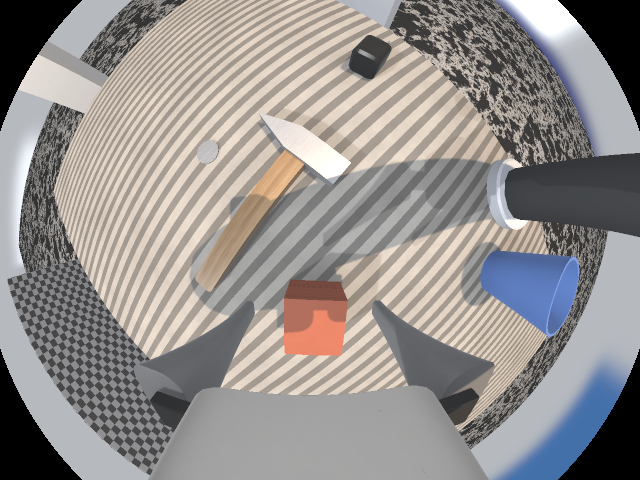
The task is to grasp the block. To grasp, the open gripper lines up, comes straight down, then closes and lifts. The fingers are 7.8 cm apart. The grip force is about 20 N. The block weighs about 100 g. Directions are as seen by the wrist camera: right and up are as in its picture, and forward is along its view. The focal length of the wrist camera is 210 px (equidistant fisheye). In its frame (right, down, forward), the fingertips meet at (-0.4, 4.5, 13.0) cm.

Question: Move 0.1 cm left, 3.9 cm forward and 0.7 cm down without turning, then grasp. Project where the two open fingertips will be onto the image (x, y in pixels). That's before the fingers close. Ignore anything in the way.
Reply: (267, 301) and (360, 301)

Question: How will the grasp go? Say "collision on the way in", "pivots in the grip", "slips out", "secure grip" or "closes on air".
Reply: secure grip
